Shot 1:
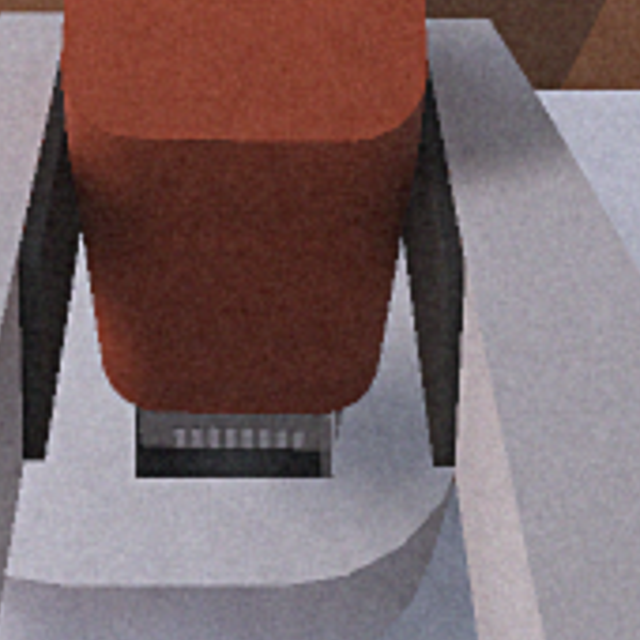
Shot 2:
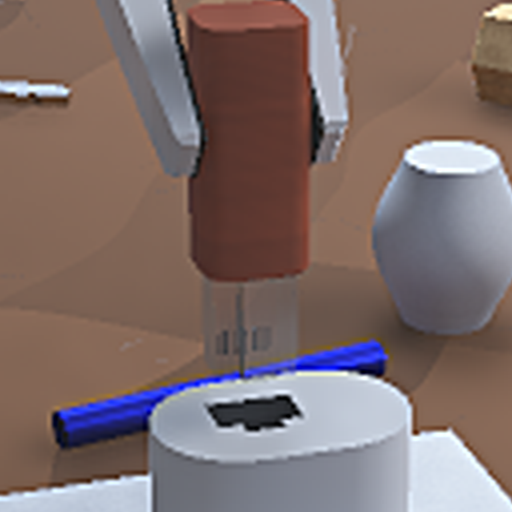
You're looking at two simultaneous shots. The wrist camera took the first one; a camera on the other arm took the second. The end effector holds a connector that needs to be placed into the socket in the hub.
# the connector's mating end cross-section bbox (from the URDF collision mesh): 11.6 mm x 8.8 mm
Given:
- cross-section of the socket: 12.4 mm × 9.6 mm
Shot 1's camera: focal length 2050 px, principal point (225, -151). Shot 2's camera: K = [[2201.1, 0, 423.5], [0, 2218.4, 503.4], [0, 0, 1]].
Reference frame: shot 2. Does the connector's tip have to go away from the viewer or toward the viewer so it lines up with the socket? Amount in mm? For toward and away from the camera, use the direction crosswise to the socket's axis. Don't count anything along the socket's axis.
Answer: 0.5 mm toward

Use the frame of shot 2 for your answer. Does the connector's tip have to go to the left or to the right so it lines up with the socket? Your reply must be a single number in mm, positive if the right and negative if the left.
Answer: +0.6
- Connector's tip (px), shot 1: (239, 395)
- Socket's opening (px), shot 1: (233, 420)
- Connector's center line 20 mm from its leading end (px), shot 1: (241, 272)
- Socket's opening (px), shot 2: (254, 411)
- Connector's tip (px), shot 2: (250, 364)
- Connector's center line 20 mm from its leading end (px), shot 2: (249, 229)
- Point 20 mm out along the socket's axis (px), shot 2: (254, 278)
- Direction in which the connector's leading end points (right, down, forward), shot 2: [-0.03, 0.88, 0.48]
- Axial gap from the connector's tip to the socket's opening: 6.8 mm
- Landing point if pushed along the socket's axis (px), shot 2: (250, 409)
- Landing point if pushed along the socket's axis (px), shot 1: (239, 430)
